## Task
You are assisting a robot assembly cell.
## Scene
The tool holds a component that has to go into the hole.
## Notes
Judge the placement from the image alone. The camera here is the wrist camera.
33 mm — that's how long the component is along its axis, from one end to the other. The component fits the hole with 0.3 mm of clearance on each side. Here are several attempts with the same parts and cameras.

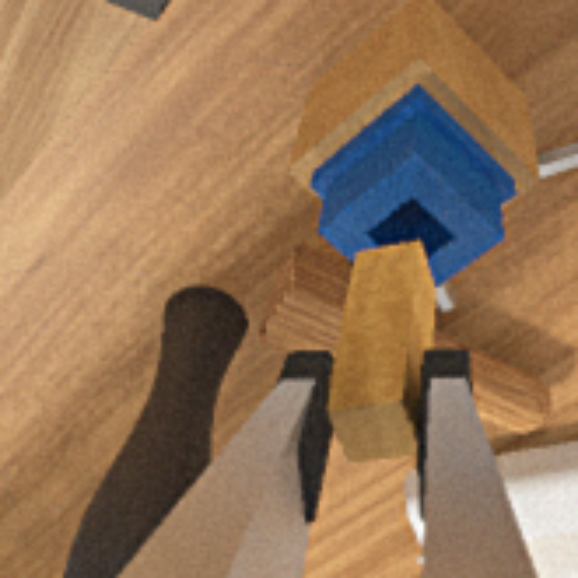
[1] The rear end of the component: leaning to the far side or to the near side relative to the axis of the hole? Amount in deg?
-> far side, 1°
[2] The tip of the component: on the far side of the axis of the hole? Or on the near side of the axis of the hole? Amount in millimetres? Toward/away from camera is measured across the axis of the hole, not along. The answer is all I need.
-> near side, 2 mm
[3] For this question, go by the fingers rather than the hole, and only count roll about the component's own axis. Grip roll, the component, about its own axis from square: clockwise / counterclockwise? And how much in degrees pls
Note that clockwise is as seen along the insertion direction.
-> counterclockwise, 13°
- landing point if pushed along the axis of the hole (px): (399, 227)

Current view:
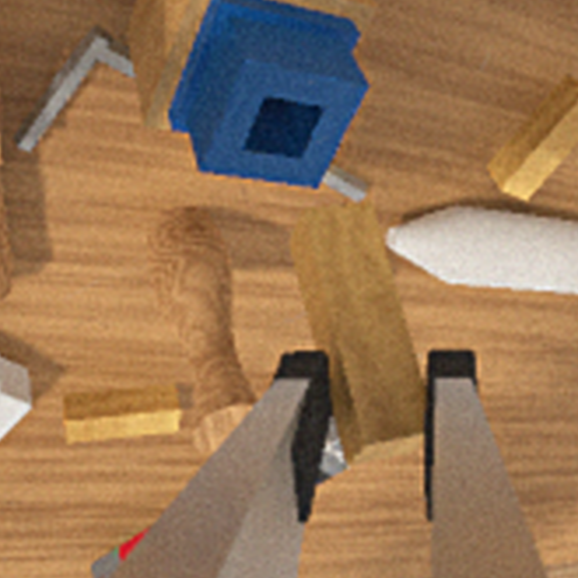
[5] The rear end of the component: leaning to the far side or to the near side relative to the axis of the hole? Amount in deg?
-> far side, 20°
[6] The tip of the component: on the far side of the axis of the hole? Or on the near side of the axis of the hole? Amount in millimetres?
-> near side, 1 mm
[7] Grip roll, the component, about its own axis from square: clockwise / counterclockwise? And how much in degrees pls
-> clockwise, 21°
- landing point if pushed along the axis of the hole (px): (288, 120)

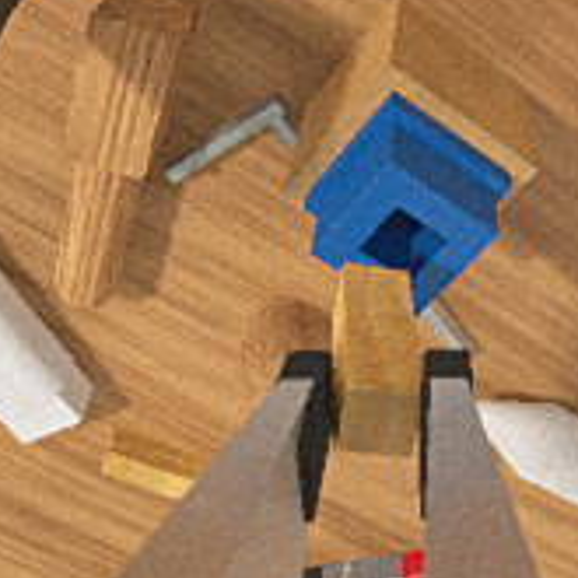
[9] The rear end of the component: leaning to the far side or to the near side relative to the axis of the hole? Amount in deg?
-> near side, 10°
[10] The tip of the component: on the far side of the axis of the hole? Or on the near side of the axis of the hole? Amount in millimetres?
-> far side, 3 mm
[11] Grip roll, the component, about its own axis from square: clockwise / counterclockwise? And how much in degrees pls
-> clockwise, 13°
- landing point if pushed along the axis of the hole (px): (373, 260)

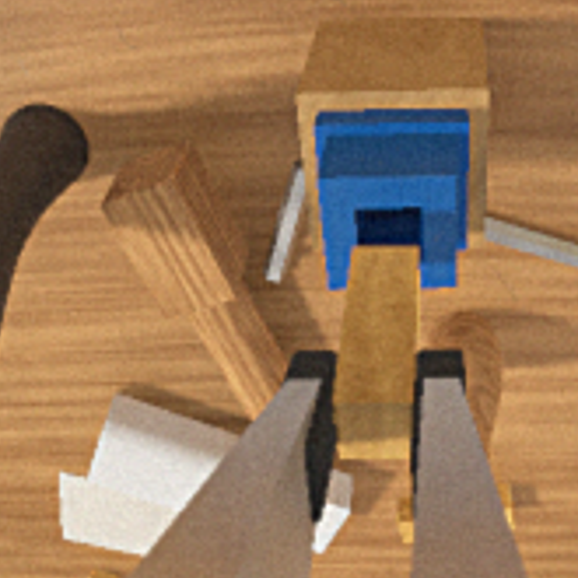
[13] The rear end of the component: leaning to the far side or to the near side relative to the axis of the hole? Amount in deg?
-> 0°
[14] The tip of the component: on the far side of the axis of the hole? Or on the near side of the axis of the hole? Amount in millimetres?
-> 0 mm
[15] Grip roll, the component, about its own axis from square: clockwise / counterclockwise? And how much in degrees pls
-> 0°
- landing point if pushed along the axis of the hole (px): (389, 236)

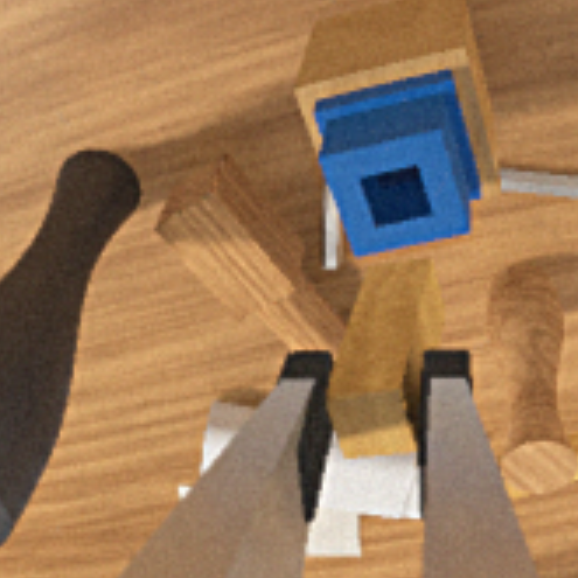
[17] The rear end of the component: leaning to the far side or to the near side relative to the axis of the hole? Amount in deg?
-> near side, 6°
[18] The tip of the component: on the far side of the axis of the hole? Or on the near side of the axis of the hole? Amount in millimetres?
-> far side, 1 mm
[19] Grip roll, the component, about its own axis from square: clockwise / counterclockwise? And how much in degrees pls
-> counterclockwise, 12°
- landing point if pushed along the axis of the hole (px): (411, 202)

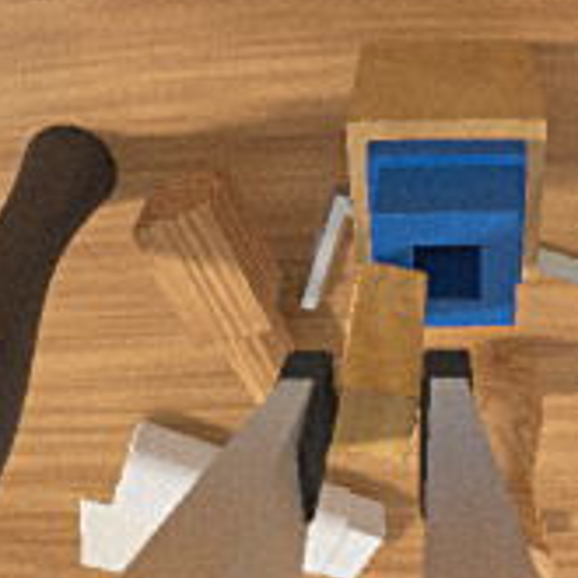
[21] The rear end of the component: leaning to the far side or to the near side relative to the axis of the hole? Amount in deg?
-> near side, 9°
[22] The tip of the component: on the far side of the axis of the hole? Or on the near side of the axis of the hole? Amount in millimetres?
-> far side, 3 mm
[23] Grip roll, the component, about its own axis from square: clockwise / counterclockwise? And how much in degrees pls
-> clockwise, 14°
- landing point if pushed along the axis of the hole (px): (387, 286)

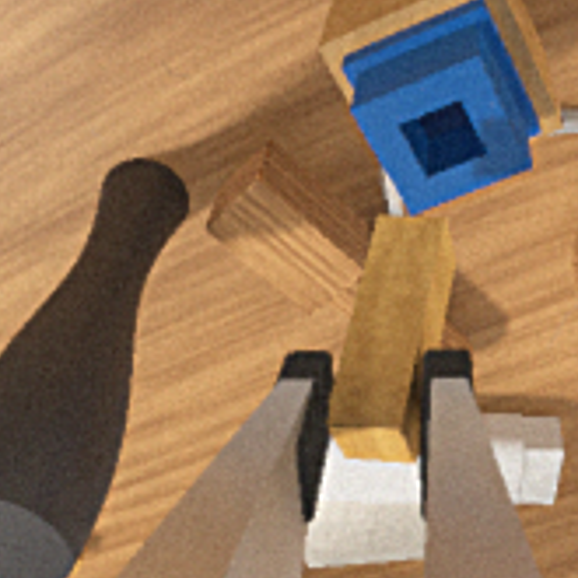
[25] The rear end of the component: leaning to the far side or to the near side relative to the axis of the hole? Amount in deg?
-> far side, 19°
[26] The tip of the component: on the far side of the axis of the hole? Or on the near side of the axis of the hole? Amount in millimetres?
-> far side, 7 mm
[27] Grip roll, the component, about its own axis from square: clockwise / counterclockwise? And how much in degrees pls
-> counterclockwise, 9°
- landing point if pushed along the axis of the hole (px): (420, 177)

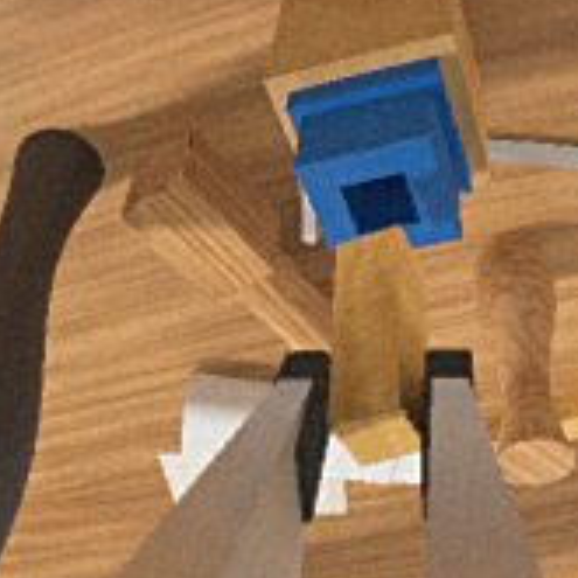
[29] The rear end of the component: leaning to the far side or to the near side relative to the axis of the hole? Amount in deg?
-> 0°
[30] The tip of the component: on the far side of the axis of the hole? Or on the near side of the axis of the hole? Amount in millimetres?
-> 0 mm
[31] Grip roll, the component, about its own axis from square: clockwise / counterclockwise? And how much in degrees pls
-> counterclockwise, 20°
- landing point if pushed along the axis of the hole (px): (382, 206)
